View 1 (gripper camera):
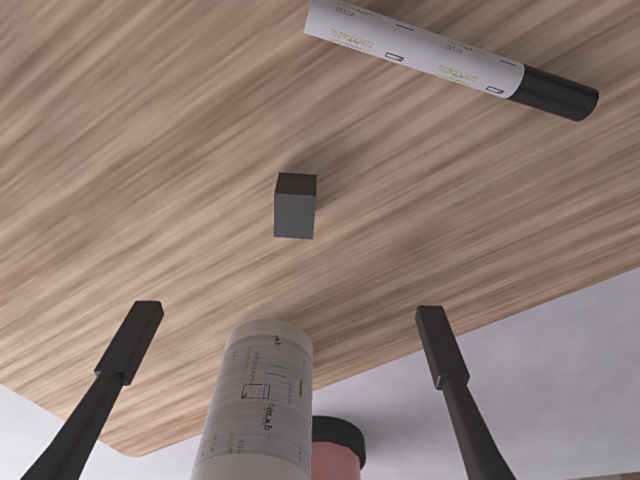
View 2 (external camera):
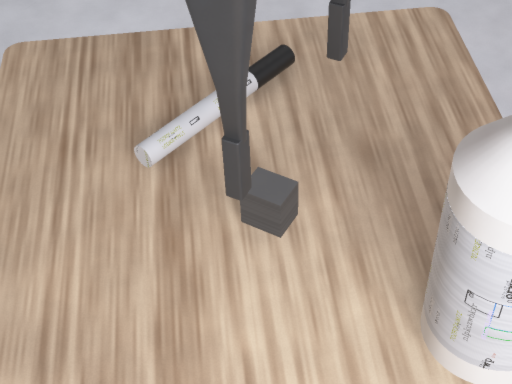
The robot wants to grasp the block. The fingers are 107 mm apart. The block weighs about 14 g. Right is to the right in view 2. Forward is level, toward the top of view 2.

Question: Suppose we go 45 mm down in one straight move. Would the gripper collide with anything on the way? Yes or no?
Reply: No
